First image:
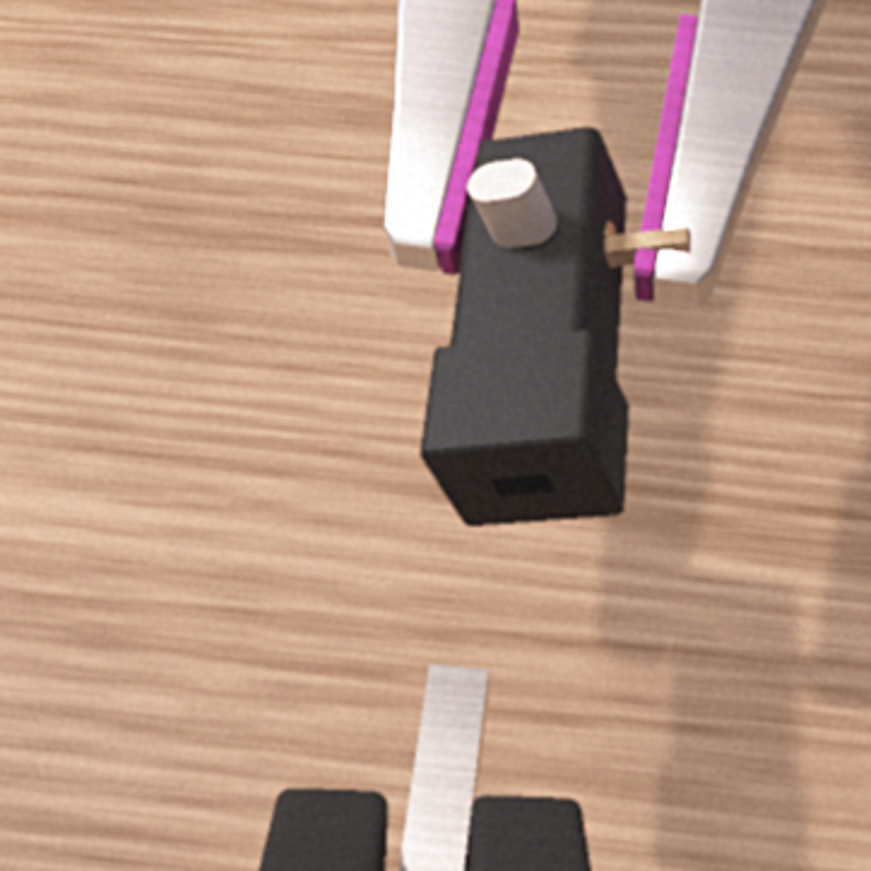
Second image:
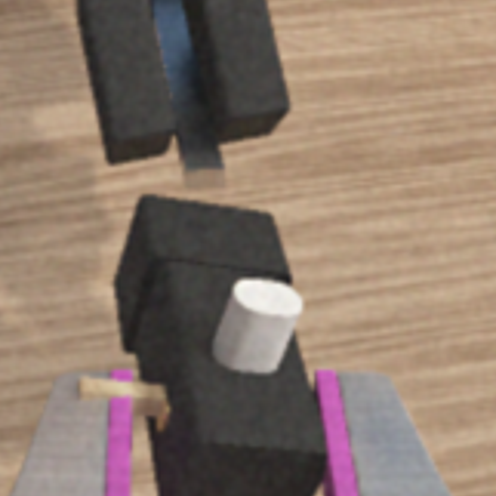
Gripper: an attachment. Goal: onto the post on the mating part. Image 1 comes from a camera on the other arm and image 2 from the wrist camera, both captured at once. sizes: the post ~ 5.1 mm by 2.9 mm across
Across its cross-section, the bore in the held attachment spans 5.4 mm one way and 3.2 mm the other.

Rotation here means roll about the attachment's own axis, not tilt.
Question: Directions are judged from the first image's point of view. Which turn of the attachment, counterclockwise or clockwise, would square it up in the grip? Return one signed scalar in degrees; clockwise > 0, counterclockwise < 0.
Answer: 15
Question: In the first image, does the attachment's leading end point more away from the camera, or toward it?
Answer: toward
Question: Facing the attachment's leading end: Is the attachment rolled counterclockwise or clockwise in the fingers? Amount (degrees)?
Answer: 15 deg counterclockwise
